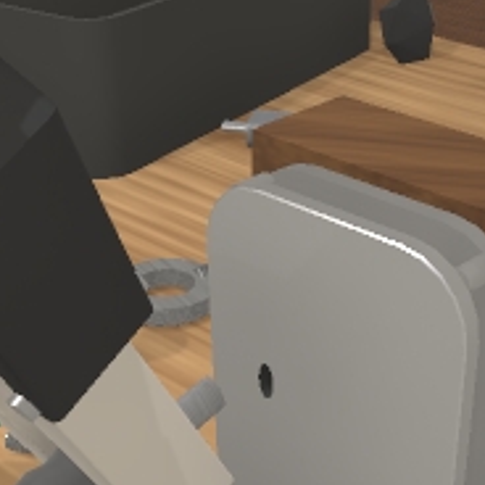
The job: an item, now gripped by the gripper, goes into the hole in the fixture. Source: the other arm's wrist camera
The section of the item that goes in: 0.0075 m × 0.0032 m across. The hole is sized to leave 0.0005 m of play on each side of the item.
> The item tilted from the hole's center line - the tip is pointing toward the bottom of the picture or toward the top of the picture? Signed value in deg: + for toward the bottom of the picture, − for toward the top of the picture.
-9
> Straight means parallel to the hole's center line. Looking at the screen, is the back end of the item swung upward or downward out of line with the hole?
downward
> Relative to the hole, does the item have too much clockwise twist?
No.
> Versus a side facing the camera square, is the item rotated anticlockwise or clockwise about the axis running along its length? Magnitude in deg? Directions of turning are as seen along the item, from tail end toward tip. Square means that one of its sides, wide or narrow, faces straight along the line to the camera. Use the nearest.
Can't tell exactly from this view: probably between 33 degrees clockwise and 5 degrees clockwise. I'd look again from closer, or from another side.
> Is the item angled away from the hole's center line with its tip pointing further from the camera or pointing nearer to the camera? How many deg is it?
Nearer, 4 degrees
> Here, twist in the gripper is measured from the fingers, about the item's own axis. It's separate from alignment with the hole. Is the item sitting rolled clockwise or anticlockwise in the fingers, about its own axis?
Anticlockwise
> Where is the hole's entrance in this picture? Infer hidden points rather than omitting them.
[265, 381]
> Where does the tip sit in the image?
[215, 390]
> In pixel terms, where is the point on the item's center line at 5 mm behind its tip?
[198, 404]
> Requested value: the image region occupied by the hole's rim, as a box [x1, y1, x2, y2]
[258, 363, 273, 398]
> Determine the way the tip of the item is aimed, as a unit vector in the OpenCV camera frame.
[0.60, -0.55, 0.58]
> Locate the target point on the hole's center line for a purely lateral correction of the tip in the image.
[225, 405]
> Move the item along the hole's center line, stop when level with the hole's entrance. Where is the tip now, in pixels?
[256, 367]
